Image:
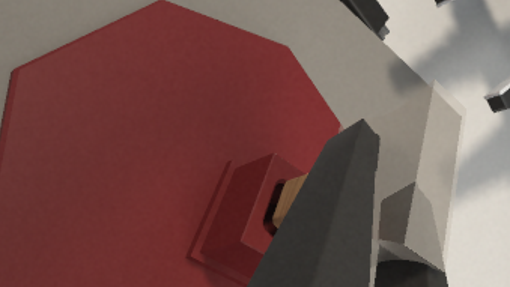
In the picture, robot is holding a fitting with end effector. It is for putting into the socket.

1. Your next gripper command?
It's lined up and straight, so guide it straight in.
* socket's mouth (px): (288, 212)
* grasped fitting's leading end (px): (294, 210)
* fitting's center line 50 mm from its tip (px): (434, 169)
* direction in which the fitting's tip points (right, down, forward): [-0.74, 0.30, 0.60]
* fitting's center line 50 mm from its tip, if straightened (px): (434, 169)
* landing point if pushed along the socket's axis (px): (288, 212)
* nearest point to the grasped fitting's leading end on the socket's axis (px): (294, 211)
